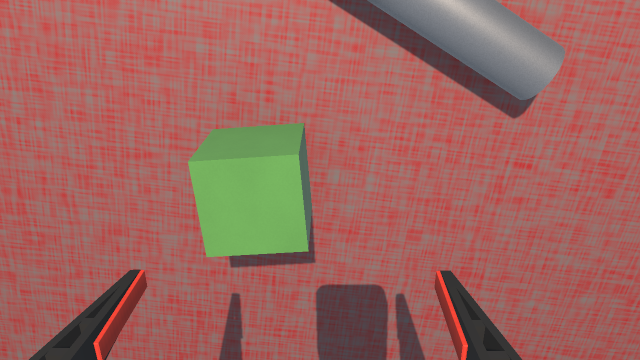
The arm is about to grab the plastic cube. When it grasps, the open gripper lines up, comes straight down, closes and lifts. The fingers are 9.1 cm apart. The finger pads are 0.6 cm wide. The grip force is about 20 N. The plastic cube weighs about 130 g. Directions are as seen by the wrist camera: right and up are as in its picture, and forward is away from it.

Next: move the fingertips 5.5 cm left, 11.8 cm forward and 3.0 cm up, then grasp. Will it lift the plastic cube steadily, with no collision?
No.
